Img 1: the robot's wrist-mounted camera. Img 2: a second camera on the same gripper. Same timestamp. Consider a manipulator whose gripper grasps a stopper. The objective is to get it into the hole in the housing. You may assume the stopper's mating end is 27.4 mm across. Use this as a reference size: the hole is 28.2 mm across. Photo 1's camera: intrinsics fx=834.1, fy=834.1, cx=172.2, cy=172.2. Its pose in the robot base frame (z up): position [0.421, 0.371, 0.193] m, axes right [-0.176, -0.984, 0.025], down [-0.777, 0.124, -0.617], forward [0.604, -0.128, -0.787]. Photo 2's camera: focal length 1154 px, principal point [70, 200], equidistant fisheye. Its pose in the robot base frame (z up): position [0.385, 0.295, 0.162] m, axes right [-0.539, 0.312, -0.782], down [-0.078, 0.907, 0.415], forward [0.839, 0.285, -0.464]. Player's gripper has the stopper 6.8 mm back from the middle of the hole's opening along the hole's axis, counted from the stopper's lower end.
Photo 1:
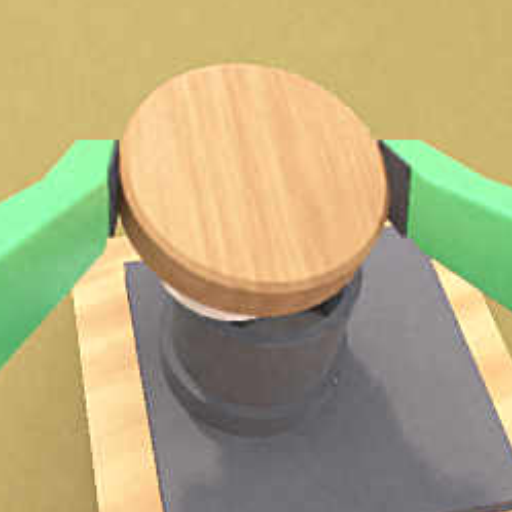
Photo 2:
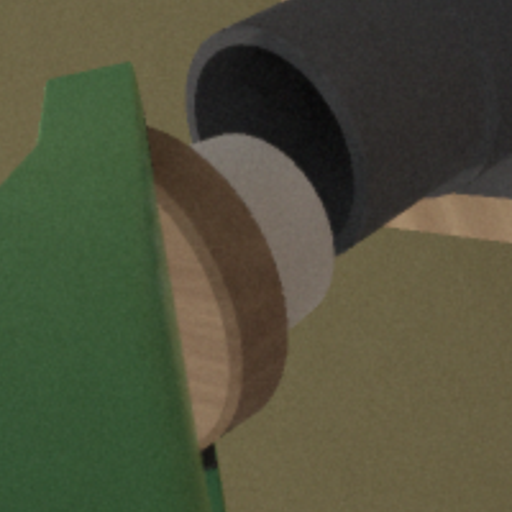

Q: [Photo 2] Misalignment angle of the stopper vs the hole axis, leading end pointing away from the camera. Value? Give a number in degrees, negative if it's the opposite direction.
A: 7
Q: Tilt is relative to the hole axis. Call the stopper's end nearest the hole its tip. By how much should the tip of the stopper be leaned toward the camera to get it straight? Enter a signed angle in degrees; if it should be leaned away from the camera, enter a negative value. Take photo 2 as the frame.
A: 7°
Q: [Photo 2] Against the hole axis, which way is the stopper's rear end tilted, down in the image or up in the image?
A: up
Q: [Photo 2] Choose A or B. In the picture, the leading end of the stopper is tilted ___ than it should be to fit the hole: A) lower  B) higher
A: A
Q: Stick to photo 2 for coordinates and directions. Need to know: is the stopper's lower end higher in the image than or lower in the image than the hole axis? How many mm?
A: 7.8 mm lower
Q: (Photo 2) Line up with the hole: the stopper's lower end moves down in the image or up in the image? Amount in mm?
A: 7.8 mm up
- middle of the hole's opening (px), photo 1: [268, 259]
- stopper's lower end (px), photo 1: [226, 249]
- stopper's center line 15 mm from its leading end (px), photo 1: [244, 201]
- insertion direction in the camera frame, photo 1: [-0.02, 0.62, 0.79]
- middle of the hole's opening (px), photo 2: [270, 148]
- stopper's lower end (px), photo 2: [255, 228]
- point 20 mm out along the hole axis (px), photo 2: [153, 214]
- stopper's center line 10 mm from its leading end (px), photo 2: [201, 258]
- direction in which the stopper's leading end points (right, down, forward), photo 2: [0.75, -0.34, 0.56]
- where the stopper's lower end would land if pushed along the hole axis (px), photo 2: [292, 206]
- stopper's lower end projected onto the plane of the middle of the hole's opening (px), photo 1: [223, 271]
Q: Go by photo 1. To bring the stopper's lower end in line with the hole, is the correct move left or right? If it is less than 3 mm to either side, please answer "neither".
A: right
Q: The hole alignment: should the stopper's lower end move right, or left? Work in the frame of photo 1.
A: right
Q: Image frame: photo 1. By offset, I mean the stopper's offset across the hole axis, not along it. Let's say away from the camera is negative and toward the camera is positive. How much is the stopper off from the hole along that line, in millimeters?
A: +4.0 mm
